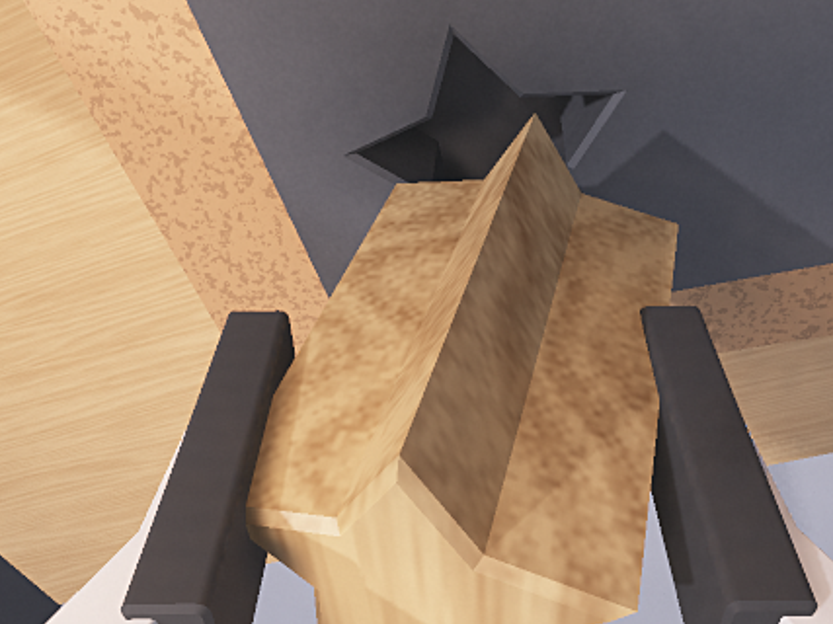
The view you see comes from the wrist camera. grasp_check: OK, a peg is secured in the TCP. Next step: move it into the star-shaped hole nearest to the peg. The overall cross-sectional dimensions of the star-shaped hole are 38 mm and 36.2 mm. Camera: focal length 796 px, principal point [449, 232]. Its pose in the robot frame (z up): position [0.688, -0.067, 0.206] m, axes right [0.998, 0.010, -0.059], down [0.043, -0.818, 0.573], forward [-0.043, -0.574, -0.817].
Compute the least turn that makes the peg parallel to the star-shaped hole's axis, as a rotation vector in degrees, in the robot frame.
[-4, 13, 0]
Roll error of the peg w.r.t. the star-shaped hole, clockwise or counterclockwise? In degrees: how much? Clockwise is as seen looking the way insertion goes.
Clockwise, 15°
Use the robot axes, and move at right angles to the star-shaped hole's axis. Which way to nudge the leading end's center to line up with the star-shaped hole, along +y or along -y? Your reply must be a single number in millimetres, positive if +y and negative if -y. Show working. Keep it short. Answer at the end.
Move right ≈ -5.6 mm, along [1.00, 0.06, 0.00]
Move to the far side ≈ -3.4 mm, along [0.06, -1.00, 0.00]
y: -5.6 × 0.06 + -3.4 × -1.0 = 3.1 mm
Answer: 3.1
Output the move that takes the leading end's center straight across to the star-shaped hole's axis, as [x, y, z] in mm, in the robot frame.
[-5.7, 3.0, 0.0]
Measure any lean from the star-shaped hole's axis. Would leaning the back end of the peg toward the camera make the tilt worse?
No
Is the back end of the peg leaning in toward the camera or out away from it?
away
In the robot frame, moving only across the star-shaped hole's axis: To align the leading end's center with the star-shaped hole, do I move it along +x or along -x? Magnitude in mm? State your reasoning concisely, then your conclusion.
Move right ≈ -5.6 mm, along [1.00, 0.06, 0.00]
Move to the far side ≈ -3.4 mm, along [0.06, -1.00, 0.00]
x: -5.6 × 1.0 + -3.4 × 0.06 = -5.8 mm
Answer: -x, 5.8 mm
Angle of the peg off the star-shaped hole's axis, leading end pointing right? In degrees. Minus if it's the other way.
13
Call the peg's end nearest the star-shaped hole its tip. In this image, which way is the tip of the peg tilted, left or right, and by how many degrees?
Right, 13 degrees
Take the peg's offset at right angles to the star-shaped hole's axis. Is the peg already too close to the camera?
No
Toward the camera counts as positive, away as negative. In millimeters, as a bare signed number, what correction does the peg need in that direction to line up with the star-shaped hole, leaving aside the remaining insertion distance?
3.4
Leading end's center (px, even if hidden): [531, 234]
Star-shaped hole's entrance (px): [491, 164]
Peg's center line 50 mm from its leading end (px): [417, 582]
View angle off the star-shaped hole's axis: 30°
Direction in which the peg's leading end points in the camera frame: [0.28, -0.61, 0.74]
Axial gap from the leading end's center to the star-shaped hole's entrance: 13.1 mm
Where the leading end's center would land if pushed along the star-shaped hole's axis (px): [529, 183]
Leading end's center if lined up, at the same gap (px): [489, 213]
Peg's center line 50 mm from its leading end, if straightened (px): [546, 580]
